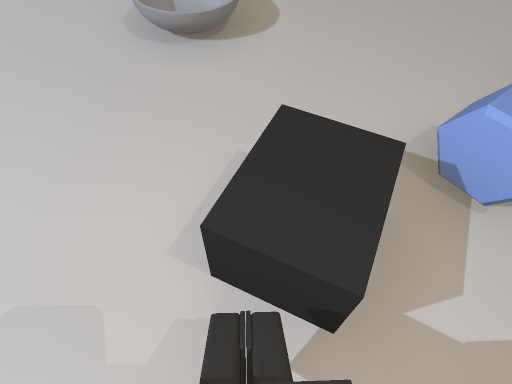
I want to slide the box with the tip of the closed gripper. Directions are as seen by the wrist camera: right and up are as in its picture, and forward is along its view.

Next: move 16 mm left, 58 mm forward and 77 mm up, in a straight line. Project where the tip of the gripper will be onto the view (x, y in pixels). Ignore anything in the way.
[216, 132]

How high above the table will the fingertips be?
29 mm

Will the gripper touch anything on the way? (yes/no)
yes

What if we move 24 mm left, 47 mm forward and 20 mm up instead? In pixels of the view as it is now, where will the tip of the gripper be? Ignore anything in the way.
[196, 252]

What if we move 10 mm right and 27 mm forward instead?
[272, 313]

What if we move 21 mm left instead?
[177, 344]
